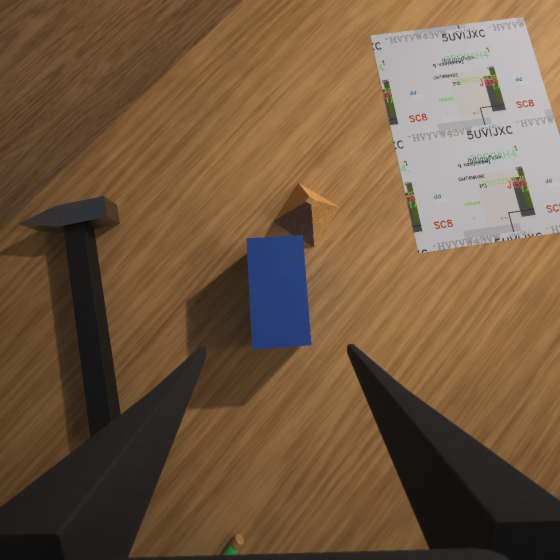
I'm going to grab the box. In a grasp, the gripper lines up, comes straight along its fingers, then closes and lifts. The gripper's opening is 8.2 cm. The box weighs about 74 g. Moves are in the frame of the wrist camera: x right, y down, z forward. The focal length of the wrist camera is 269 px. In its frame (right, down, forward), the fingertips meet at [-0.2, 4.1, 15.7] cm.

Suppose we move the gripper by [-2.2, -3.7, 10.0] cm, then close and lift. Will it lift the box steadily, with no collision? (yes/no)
no
